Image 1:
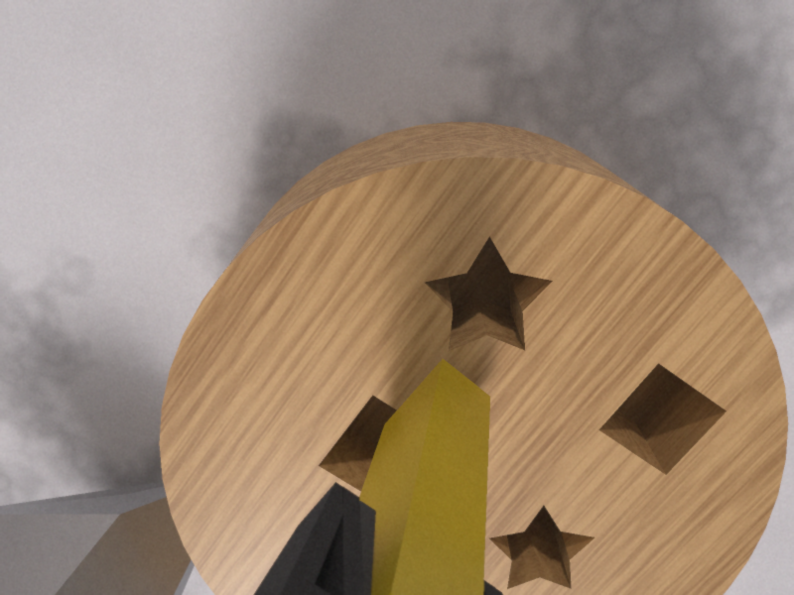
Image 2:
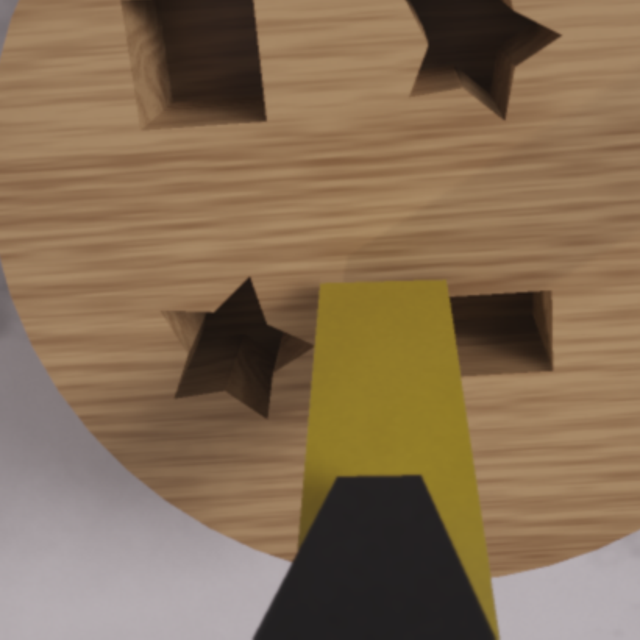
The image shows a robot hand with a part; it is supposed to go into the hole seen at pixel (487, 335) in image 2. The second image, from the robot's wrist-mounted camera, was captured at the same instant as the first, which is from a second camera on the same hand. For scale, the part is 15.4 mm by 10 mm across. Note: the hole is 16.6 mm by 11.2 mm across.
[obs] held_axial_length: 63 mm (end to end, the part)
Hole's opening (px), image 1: [372, 447]
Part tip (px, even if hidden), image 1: [437, 408]
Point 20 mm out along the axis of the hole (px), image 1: [366, 517]
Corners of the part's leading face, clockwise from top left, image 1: [444, 364], [481, 394], [430, 449], [394, 421]
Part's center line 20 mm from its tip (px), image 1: [426, 463]
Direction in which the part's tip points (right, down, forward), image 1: [0.12, -0.26, 0.96]
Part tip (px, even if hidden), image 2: [384, 312]
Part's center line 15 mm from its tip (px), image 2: [386, 379]
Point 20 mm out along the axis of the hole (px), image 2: [504, 409]
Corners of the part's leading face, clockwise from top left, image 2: [329, 286], [437, 283], [436, 337], [332, 340]
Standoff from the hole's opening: 0.8 mm
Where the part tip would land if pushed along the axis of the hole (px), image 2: [384, 310]
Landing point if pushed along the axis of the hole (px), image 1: [437, 405]
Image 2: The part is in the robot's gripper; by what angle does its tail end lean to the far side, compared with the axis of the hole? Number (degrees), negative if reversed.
8
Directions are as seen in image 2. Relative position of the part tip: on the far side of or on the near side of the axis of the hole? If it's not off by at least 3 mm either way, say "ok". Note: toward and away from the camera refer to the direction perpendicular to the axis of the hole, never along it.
Near side
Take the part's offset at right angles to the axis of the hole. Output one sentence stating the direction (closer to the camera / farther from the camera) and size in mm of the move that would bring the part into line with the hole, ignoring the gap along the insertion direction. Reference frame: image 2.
Move it 5.0 mm farther from the camera.
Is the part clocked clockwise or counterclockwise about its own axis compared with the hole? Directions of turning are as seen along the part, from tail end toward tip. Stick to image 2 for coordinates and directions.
Clockwise
